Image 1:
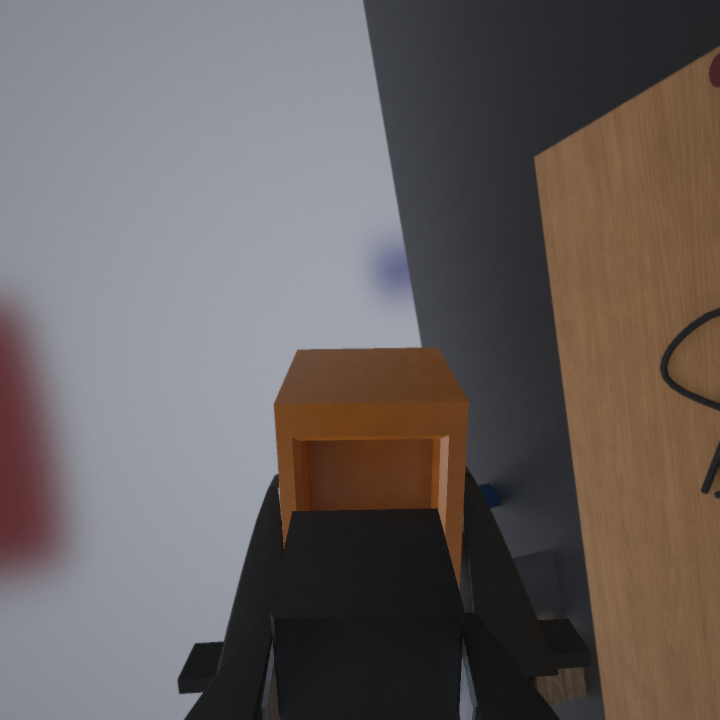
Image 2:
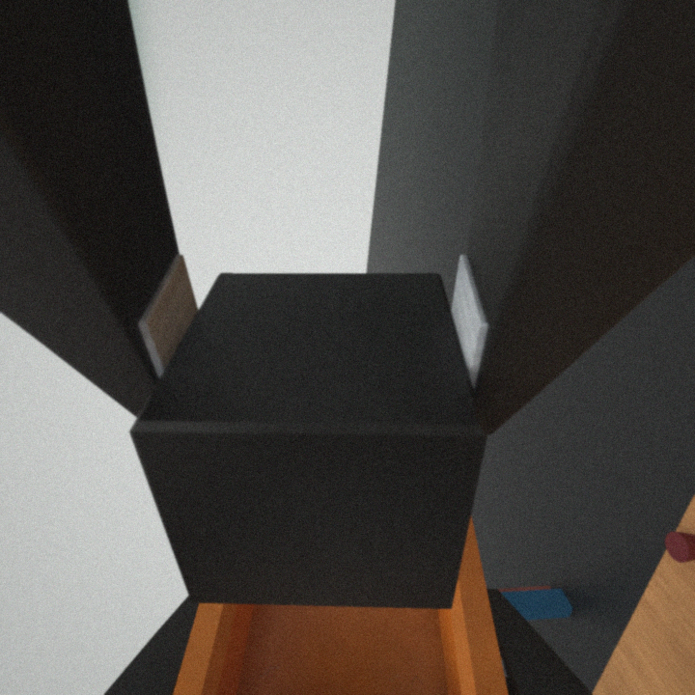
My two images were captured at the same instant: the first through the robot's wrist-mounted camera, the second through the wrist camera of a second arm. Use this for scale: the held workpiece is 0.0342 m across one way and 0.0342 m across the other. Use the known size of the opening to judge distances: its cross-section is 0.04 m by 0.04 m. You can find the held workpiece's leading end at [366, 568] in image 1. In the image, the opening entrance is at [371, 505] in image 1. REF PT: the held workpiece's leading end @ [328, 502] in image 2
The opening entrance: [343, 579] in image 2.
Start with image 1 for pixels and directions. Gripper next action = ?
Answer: It's lined up and straight, so slide it straight in.
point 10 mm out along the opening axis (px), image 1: [372, 525]
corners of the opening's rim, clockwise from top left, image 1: [299, 443], [441, 441], [437, 561], [306, 563]
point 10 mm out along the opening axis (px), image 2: [342, 548]
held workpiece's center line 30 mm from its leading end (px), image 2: [320, 347]
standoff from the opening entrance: 25.1 mm
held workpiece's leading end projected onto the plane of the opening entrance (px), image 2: [333, 587]
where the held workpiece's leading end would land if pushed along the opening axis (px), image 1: [364, 510]
